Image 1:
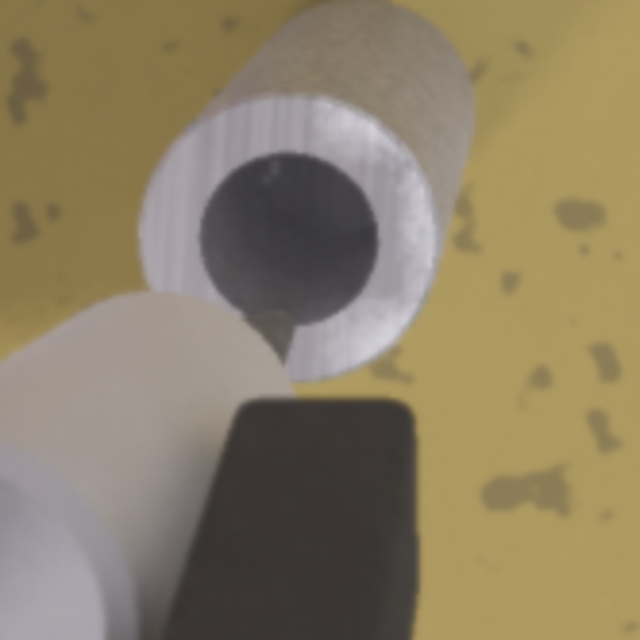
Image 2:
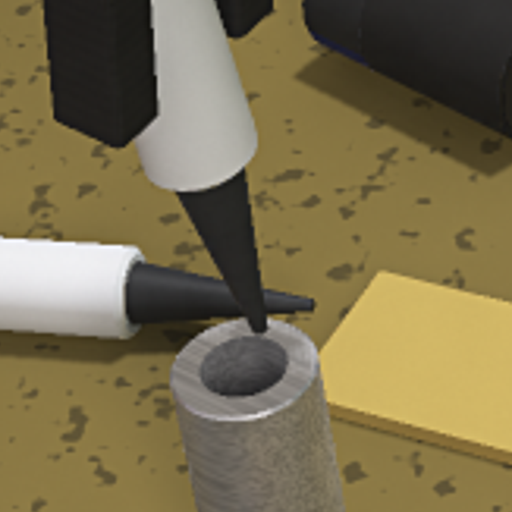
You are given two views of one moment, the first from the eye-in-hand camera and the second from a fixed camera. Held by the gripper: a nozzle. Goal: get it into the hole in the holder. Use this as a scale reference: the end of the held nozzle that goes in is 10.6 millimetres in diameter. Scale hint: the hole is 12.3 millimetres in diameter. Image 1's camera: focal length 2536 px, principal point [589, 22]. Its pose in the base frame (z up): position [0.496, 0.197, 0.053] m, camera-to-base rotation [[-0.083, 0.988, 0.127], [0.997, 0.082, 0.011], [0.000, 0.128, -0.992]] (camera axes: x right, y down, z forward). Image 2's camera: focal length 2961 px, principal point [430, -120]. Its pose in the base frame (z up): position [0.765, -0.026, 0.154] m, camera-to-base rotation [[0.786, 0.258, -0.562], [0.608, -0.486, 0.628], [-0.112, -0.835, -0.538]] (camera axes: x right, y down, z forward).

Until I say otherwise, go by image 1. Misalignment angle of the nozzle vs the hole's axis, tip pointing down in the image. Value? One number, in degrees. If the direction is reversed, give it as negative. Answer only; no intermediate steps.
4
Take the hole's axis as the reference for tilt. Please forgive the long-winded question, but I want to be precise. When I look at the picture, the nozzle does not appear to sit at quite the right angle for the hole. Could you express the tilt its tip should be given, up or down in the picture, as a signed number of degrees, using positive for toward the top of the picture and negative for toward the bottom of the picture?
+4°
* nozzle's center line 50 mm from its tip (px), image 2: [163, 41]
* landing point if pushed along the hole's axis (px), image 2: [268, 374]
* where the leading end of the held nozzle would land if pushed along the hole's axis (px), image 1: [293, 297]
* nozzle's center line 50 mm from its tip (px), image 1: [60, 520]
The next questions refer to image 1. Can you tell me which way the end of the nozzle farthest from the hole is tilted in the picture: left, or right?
Left
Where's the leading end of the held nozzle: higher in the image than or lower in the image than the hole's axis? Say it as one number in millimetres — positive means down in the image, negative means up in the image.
4.1
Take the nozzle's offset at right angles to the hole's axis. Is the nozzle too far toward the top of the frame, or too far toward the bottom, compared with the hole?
Too far toward the bottom
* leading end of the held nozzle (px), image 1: [279, 326]
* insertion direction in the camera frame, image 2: [0.11, 0.84, 0.54]
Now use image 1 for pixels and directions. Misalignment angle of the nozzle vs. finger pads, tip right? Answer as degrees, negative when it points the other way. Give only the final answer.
4
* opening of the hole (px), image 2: [243, 366]
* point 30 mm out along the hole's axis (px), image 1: [226, 352]
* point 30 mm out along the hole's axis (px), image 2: [210, 195]
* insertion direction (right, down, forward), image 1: [0.00, -0.13, 0.99]
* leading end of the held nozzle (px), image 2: [260, 329]
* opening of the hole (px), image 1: [289, 239]
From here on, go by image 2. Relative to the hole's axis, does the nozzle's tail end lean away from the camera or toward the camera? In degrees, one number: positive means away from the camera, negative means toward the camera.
-1
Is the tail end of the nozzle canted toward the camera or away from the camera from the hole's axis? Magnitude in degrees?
toward, 1 deg
